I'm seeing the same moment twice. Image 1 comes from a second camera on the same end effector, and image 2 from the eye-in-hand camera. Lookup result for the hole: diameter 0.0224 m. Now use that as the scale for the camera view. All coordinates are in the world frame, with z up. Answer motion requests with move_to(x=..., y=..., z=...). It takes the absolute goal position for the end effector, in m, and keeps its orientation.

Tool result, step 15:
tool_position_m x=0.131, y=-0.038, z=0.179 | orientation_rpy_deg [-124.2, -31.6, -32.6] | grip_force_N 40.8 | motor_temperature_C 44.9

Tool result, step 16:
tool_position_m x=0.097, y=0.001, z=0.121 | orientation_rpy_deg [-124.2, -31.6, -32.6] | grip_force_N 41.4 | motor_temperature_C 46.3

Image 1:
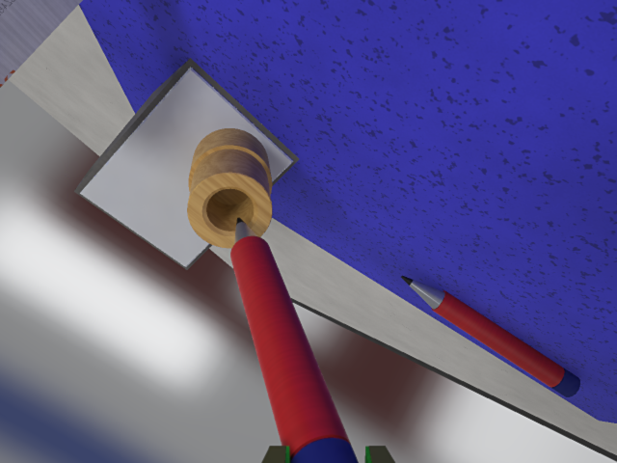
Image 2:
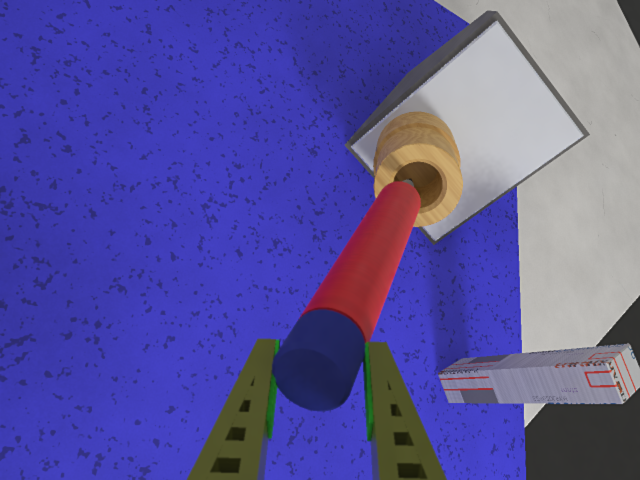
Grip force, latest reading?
41.4 N
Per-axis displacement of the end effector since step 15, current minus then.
x=-0.034, y=0.039, z=-0.058
